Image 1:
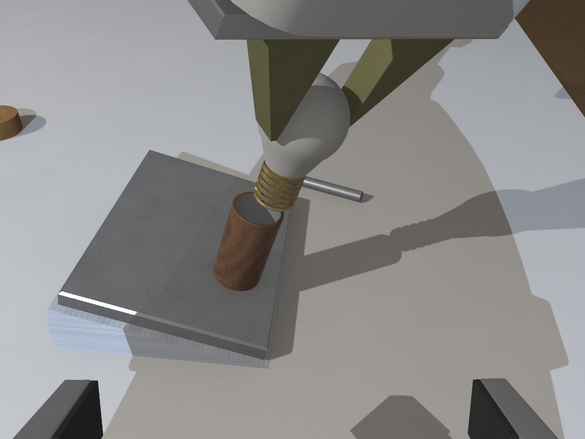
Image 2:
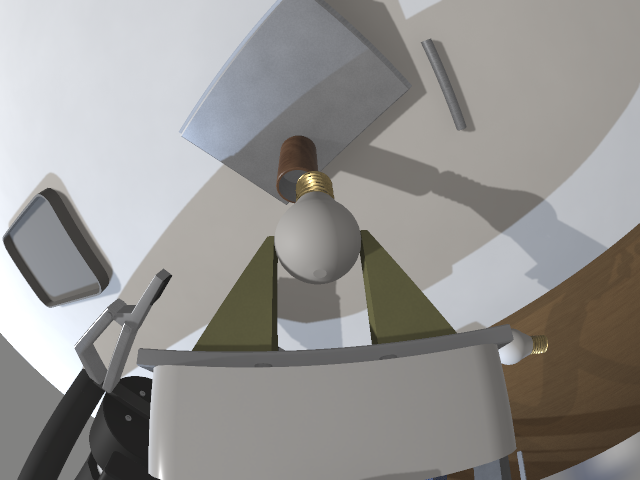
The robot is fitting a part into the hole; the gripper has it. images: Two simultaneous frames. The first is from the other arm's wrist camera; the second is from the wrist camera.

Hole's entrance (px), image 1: (258, 208)
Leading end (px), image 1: (273, 198)
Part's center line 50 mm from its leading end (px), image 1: (316, 83)
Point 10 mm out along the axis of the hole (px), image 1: (265, 187)
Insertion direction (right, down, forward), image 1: [-0.29, 0.74, 0.61]
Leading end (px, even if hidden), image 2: (314, 185)
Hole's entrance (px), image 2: (297, 186)
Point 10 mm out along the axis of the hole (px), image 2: (297, 198)
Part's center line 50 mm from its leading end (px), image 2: (319, 268)
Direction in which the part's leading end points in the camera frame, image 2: [-0.05, -0.69, 0.72]
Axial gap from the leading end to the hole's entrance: 2 mm
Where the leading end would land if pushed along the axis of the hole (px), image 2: (314, 183)
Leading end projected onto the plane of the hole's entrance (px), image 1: (272, 202)
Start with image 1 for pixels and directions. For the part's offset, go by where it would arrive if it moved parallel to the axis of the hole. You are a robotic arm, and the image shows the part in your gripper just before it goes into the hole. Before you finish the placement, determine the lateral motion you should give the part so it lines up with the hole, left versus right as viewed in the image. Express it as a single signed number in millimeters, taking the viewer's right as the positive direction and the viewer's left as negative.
-4 mm
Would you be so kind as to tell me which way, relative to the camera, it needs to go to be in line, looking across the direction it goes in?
Toward the camera
